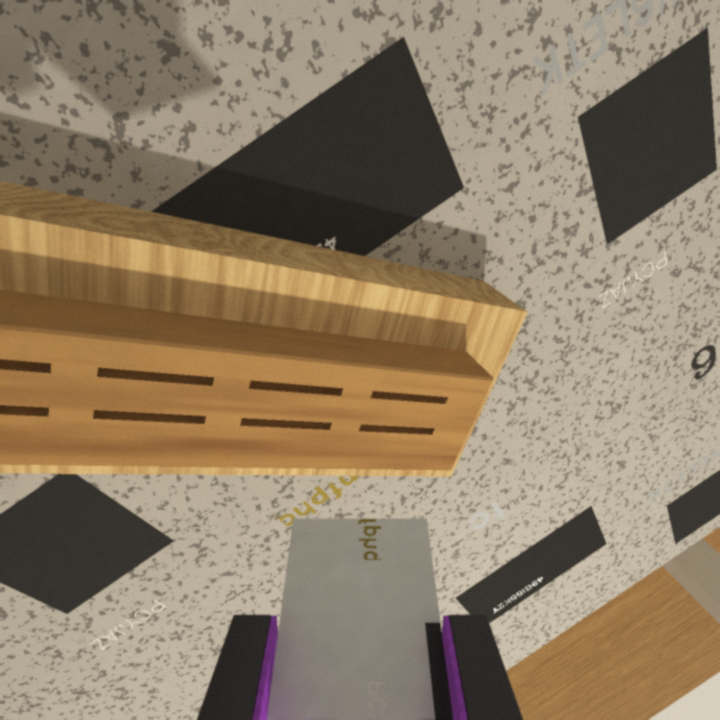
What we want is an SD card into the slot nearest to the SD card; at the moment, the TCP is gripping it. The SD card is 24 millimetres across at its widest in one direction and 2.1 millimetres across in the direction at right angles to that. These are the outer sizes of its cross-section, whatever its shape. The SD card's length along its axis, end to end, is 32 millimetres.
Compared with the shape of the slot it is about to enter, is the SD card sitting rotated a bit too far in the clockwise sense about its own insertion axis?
No
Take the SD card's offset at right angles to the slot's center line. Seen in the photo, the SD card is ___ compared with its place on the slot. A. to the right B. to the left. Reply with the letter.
A
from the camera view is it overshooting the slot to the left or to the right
to the right
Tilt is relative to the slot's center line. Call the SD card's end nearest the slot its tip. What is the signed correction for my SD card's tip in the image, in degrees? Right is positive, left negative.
-19°
